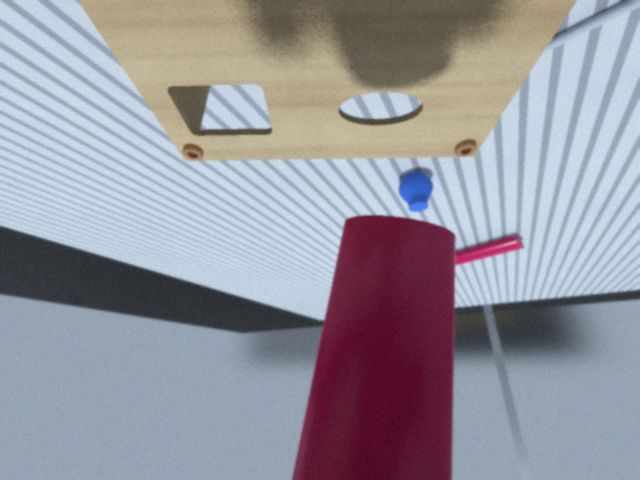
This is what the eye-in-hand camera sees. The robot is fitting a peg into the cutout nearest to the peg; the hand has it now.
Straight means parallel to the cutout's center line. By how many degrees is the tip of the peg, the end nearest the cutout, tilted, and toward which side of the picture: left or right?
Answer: 11° to the right

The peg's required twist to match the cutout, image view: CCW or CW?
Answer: CW

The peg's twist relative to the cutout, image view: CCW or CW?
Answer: CCW

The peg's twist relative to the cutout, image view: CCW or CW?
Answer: CCW

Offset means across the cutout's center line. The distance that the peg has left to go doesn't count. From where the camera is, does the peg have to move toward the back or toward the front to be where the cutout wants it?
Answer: back

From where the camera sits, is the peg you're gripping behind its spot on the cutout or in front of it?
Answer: In front

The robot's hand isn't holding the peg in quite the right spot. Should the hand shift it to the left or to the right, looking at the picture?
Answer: It should shift it to the left.

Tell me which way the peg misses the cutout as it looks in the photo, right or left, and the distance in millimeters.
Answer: Right, 0.9 millimeters

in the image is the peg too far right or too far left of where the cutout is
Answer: too far right

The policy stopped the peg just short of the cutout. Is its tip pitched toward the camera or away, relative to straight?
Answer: Its tip is pitched away from the camera.
